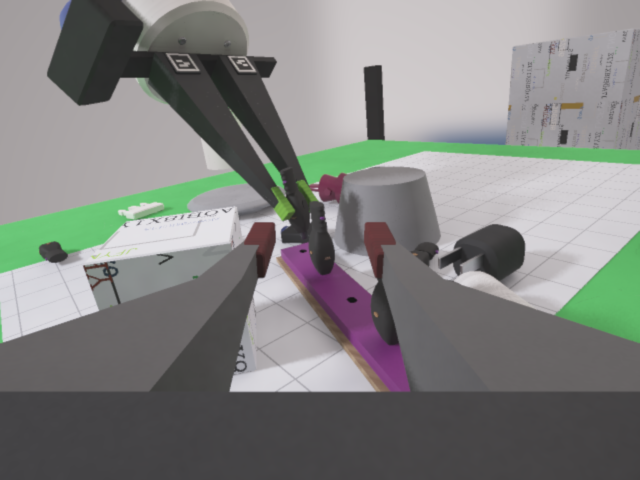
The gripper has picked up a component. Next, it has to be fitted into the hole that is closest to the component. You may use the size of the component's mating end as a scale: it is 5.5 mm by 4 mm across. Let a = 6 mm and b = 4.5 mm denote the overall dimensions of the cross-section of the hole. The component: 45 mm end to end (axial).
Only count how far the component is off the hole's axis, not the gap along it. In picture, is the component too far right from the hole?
Yes
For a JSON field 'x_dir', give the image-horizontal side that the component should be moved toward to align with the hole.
left
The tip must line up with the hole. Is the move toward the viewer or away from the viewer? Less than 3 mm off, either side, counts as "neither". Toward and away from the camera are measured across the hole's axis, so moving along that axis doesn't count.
neither
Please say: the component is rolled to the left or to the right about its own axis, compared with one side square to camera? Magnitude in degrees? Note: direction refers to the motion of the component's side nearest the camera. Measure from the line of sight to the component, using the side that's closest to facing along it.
Can't tell exactly from this view: somewhere between 56 deg left and 2 deg left. I'd look again from closer, or from another side.
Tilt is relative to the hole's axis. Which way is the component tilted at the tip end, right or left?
Right
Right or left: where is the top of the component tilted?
left
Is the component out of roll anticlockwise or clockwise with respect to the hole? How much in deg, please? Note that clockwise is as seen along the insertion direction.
Can't tell exactly from this view: probably between 78 deg clockwise and 23 deg clockwise. A closer look or another angle would help.
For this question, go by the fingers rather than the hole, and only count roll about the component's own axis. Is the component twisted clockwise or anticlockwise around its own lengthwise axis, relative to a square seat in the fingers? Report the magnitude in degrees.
Can't tell exactly from this view: somewhere between 11 deg clockwise and 43 deg anticlockwise. A closer look or another angle would help.
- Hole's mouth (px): (303, 251)
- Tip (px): (305, 237)
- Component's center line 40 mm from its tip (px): (288, 177)
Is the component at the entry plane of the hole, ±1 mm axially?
No
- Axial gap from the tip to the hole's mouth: 8.5 mm
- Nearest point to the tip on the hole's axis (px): (301, 238)
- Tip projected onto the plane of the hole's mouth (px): (306, 250)
